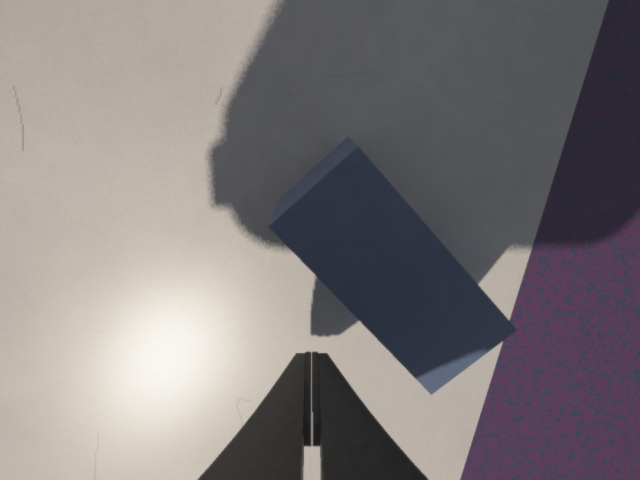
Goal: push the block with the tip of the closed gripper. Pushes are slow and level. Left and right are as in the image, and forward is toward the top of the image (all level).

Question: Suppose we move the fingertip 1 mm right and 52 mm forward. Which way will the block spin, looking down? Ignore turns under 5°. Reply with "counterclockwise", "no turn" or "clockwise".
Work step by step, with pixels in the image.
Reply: The push goes from [311, 361] to [313, 185].
In the image, it goes mostly up.
The center of mass is at [387, 260]. Projected to the push's height, it's at [385, 254].
The push's line passes left of the center of mass.
Pushing up, left of the center of mass, turns it clockwise.
Answer: clockwise
